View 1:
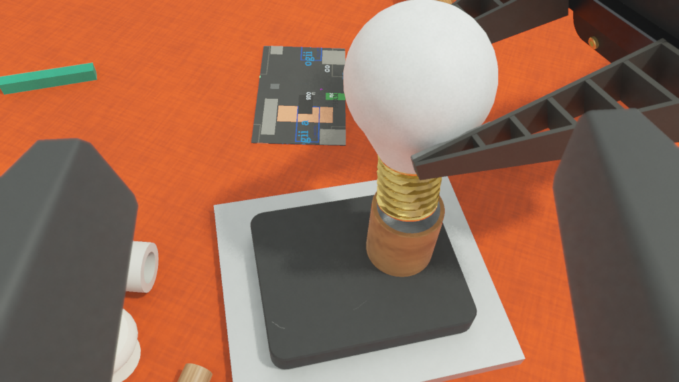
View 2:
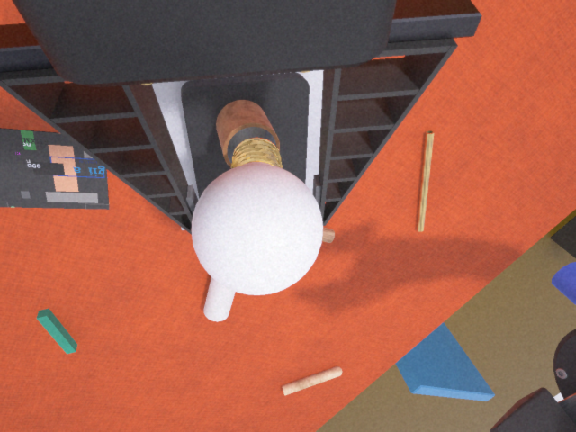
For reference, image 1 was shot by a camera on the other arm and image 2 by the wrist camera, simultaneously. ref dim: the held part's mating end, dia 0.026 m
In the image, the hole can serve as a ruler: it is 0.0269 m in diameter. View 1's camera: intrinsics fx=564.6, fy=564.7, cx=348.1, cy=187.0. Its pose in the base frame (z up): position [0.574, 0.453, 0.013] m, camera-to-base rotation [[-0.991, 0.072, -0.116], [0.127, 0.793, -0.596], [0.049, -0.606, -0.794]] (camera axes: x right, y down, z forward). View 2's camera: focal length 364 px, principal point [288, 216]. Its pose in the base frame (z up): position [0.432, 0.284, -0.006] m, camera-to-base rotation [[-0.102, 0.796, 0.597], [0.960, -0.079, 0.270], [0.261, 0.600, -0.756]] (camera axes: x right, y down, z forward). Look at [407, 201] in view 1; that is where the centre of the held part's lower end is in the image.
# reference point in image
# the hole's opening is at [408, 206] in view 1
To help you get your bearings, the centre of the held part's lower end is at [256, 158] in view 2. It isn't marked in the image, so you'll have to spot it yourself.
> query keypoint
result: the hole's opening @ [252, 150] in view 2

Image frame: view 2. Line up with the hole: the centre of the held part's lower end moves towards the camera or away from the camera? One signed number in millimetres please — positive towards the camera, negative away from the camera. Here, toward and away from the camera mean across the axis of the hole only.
+2.1
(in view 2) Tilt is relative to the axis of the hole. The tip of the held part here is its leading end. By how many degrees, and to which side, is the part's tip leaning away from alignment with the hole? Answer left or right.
10 degrees, right
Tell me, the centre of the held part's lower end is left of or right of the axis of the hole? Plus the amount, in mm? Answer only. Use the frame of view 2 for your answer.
0.6 mm right
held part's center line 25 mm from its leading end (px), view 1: [411, 153]
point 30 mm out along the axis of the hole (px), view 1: [419, 160]
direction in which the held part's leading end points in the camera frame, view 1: [0.00, 0.74, 0.67]
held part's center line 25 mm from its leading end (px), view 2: [257, 184]
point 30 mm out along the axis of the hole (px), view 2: [264, 179]
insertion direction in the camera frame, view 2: [-0.26, -0.60, 0.76]
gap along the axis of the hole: 5.9 mm
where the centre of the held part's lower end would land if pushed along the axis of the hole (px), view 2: [254, 153]
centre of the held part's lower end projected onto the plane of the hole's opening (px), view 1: [405, 209]
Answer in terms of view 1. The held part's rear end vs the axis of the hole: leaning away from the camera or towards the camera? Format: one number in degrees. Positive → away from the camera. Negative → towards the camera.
+10
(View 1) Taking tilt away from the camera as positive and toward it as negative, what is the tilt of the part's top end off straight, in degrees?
+10°
